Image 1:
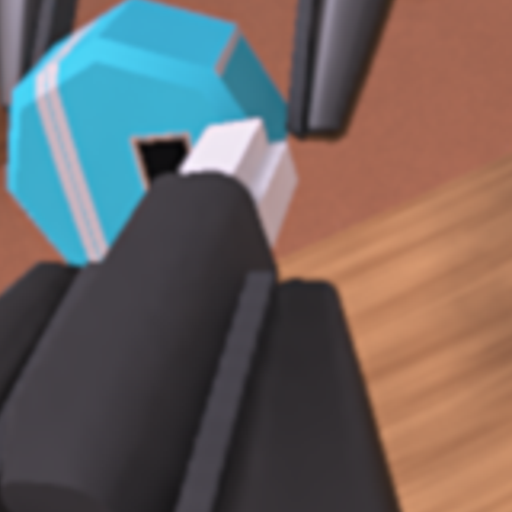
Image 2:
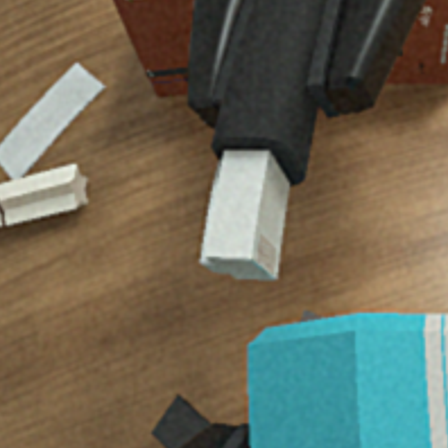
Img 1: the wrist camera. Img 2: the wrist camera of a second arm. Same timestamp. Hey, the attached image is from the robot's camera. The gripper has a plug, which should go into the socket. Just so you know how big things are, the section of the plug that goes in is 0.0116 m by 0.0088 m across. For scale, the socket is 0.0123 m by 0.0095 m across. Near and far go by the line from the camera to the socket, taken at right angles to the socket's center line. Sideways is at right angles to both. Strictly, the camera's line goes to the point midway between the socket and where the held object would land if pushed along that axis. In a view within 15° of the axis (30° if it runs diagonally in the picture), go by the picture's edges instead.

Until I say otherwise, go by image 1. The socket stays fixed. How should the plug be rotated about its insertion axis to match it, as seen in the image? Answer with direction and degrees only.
clockwise 6 degrees

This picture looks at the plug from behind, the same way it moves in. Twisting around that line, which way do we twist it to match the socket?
Clockwise.

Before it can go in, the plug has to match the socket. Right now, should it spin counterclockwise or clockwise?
clockwise

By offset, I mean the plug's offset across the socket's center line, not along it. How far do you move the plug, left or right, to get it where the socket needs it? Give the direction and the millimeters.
8.6 mm left

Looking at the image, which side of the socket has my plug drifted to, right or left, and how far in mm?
Right, 8.6 mm

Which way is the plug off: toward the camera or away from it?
Toward the camera, 12.2 mm.

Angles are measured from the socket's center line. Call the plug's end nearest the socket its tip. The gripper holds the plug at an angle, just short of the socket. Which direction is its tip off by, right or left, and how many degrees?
Right, 5 degrees

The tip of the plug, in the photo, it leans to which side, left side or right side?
right

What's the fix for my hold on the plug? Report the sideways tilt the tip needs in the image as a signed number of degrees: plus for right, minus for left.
-5°
